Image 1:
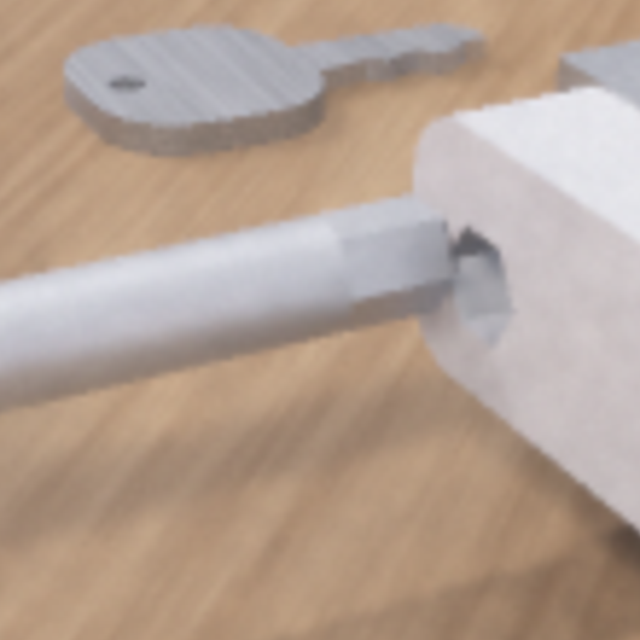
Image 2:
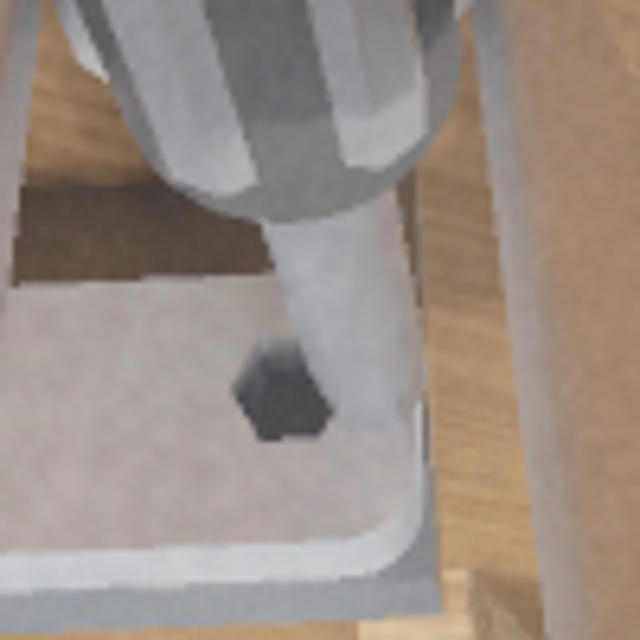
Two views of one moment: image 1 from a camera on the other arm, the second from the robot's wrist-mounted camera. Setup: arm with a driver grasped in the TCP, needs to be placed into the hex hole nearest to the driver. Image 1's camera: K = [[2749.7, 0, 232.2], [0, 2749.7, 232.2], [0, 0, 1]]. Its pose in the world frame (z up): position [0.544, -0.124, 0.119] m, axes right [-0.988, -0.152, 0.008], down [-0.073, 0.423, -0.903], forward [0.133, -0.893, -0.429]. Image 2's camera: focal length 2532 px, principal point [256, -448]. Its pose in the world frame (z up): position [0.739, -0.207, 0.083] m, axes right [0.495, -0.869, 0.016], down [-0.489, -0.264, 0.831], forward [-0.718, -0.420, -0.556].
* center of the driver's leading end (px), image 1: [430, 251]
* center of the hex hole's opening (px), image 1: [479, 286]
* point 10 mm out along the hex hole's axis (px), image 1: [368, 312]
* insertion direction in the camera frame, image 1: [0.89, -0.19, 0.42]
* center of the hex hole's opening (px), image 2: [288, 386]
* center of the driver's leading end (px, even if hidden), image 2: [373, 382]
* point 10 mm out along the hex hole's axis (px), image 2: [276, 352]
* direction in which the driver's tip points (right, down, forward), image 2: [0.11, 0.55, 0.83]
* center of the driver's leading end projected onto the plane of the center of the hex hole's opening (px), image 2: [373, 382]
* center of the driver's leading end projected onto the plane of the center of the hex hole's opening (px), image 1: [432, 250]
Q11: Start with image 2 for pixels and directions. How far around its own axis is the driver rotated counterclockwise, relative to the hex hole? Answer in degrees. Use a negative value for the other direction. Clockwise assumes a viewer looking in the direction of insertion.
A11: 0
